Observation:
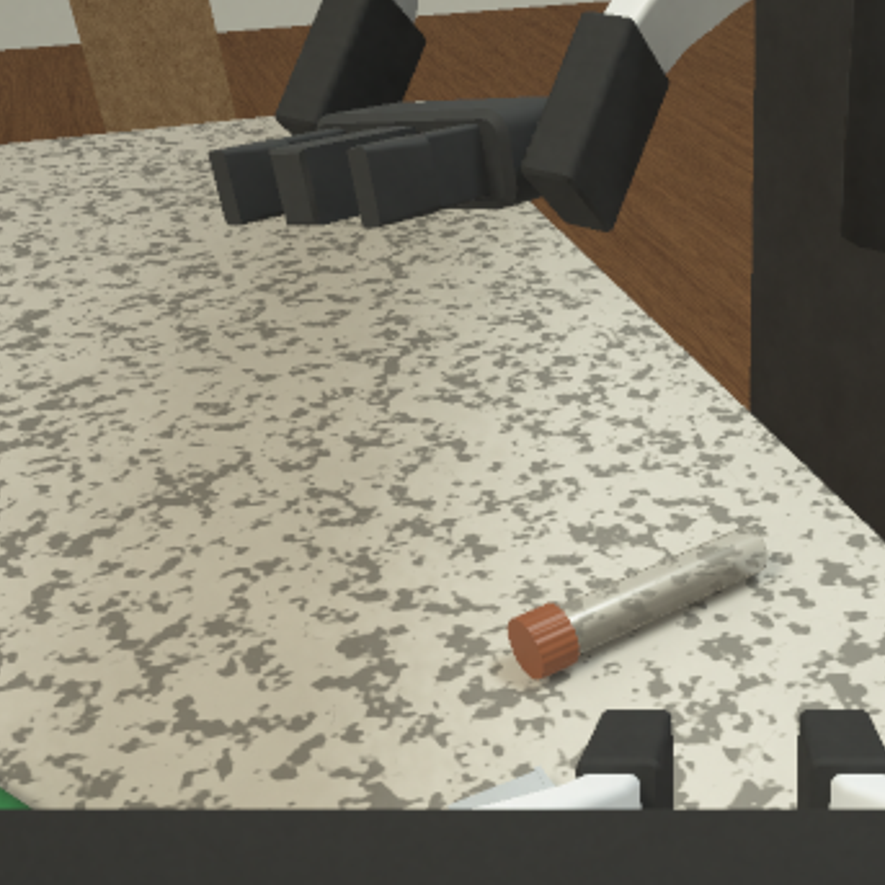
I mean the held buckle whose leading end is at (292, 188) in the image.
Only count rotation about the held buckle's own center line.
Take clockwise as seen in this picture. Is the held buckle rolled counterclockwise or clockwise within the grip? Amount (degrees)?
10 degrees counterclockwise
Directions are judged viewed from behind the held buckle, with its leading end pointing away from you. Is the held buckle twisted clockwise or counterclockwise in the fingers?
clockwise
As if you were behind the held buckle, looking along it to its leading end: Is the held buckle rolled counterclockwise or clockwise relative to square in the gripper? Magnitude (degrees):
10 degrees clockwise
